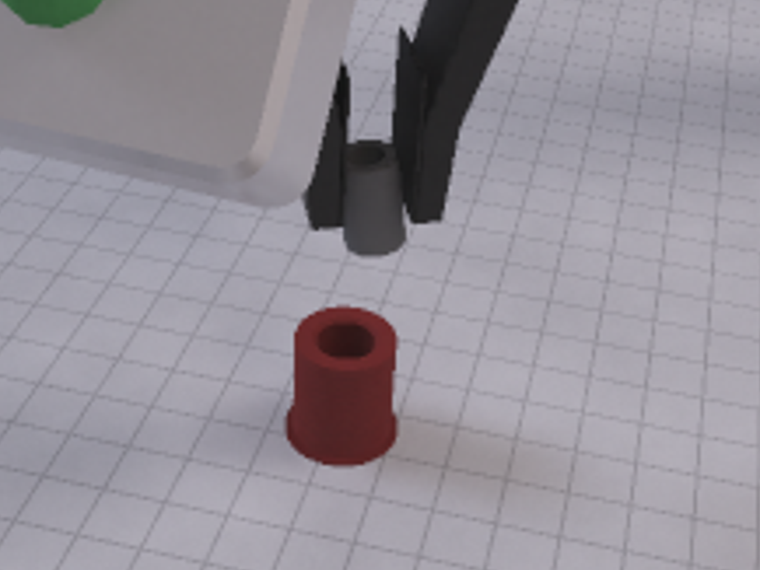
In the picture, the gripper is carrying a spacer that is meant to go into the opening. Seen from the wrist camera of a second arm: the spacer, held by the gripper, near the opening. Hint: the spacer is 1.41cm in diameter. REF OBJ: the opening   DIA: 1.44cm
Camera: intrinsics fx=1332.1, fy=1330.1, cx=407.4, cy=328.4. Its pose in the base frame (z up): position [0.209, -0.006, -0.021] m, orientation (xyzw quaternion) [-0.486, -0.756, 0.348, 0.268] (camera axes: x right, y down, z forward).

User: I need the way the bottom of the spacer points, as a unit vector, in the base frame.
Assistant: [-0.08, 0.13, -0.99]
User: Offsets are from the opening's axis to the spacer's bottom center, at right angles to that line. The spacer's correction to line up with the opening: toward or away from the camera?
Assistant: Away
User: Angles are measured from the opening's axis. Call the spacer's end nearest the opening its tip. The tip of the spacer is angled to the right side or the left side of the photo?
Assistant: It is angled to the right side.
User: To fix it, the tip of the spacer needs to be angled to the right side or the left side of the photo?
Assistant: It needs to be angled to the left side.
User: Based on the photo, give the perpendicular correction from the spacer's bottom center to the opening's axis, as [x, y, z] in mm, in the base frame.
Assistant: [0.1, -5.9, 0.0]
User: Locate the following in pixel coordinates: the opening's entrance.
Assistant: [346, 337]
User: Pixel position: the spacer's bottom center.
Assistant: [375, 239]
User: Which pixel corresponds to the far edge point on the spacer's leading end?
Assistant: [375, 221]
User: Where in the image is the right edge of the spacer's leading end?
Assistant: [406, 237]
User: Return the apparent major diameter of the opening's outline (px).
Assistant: 59 px
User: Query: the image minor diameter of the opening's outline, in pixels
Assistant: 37 px
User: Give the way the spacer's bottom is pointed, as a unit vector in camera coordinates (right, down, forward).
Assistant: [0.08, 0.77, 0.63]
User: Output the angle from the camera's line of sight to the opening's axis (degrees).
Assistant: 52 deg
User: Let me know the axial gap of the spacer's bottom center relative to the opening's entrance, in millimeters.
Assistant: 30.5 mm
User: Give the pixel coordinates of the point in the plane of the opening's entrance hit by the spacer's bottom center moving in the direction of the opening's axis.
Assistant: [368, 344]
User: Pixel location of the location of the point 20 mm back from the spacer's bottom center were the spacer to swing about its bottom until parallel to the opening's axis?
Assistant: [380, 162]
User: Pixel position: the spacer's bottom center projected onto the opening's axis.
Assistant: [351, 232]
